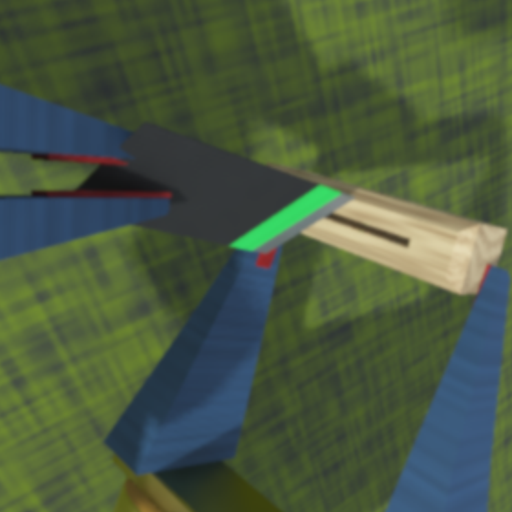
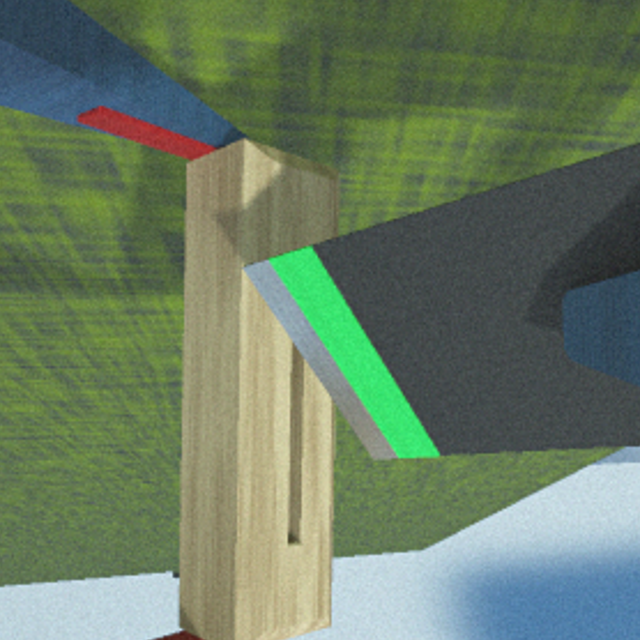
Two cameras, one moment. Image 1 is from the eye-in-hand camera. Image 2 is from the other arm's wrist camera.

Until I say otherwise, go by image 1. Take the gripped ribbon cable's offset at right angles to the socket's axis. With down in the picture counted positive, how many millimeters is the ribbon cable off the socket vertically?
1.7 mm
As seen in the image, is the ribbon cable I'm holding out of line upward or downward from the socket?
downward
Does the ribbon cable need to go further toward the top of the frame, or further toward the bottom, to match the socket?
Further toward the top
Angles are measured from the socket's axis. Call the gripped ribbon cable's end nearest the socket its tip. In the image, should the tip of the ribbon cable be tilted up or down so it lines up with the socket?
up
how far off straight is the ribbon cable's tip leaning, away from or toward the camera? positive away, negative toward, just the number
-5°
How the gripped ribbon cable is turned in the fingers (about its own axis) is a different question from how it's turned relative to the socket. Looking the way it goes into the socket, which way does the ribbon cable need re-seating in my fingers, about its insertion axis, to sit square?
Clockwise
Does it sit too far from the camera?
Yes.
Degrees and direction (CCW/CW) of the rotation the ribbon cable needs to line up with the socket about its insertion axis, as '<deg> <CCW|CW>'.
41 CW
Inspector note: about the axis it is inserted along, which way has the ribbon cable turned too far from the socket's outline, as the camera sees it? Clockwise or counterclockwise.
counterclockwise
